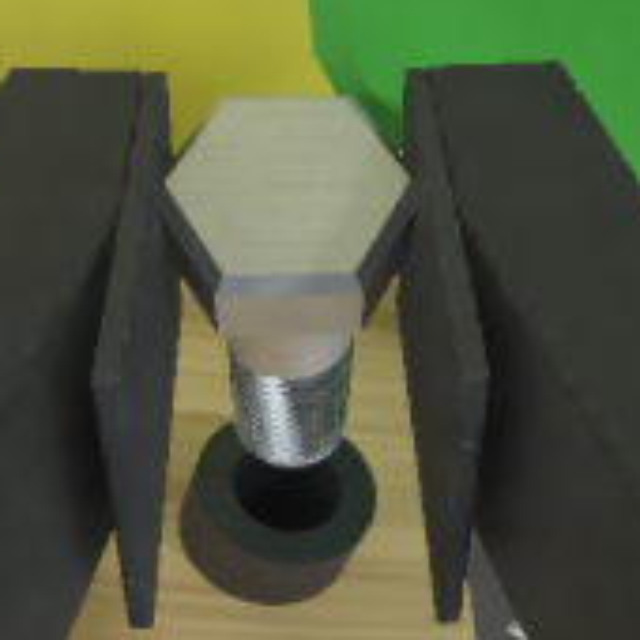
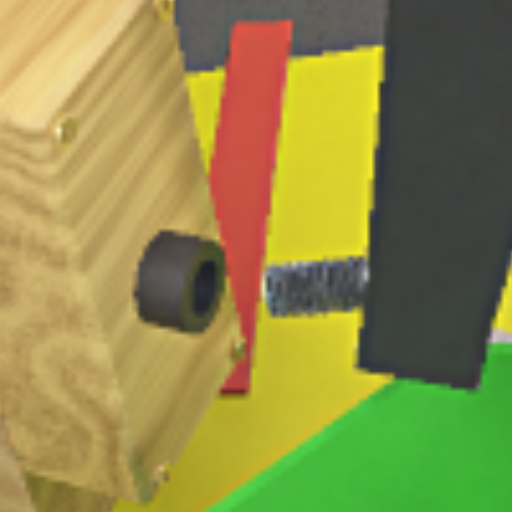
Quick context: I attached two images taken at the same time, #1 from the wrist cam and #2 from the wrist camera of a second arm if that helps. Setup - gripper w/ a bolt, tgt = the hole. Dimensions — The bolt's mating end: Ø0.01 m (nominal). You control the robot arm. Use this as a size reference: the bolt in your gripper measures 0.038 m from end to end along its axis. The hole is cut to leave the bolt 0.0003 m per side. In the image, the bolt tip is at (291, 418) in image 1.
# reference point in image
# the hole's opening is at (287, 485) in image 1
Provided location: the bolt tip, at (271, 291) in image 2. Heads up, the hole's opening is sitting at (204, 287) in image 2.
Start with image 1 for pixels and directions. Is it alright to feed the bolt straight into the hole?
Not yet. Tilt the bolt's rear end 9.0° to the right and 14.2° further from the camera, pivoting on its tip. Move the bolt 2.2 mm to the right and 1.1 mm further from the camera. Then slide it straight in.
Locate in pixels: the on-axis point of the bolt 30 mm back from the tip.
(288, 247)
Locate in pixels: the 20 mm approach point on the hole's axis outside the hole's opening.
(341, 370)
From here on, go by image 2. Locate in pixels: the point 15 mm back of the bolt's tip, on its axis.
(352, 283)
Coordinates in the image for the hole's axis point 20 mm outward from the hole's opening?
(306, 310)
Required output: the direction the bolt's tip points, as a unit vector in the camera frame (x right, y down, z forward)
[-0.97, 0.13, 0.20]
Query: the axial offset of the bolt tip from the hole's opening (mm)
12.3 mm
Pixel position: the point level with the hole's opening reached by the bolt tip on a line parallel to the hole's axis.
(210, 277)
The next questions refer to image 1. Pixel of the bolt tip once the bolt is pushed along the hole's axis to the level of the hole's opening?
(261, 484)
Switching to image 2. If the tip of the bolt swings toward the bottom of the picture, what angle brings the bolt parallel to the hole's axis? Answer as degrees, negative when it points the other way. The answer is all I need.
-16.7
